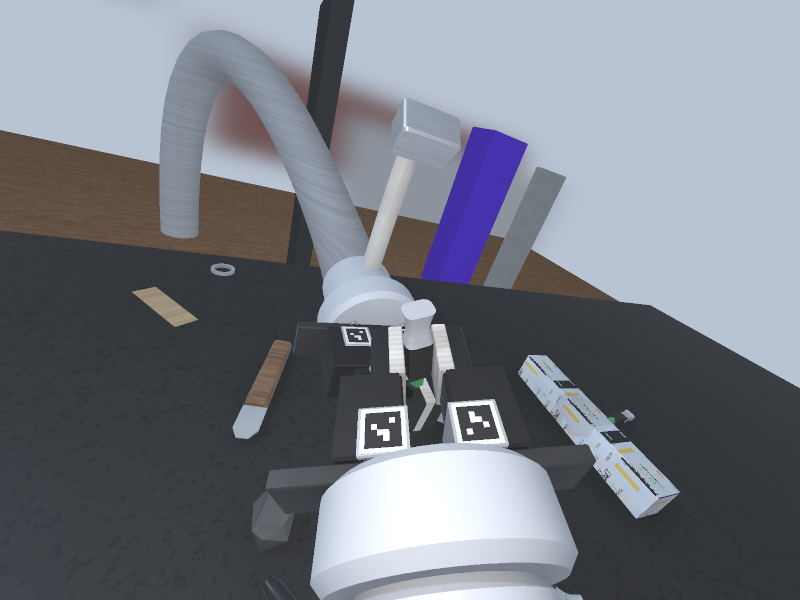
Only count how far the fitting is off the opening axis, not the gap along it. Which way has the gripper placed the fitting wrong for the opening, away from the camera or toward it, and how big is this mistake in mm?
Away from the camera, 3 mm.
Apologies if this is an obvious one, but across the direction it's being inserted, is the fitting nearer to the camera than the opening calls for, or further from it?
further
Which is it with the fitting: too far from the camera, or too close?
Too far from the camera, 3 mm.
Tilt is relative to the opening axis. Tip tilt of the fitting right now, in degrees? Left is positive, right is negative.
-14°
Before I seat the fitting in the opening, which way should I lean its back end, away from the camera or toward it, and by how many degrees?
Away from the camera, by 15 degrees.
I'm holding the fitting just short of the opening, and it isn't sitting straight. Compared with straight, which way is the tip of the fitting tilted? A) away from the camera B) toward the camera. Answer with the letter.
A
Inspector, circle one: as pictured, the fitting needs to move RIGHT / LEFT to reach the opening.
Left
